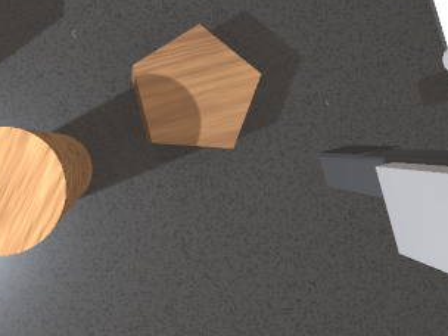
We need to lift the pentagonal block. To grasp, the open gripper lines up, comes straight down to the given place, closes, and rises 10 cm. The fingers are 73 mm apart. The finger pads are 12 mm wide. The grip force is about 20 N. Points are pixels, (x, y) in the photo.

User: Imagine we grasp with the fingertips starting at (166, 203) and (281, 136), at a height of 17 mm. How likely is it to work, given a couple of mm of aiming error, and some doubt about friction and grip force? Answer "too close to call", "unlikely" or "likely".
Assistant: unlikely
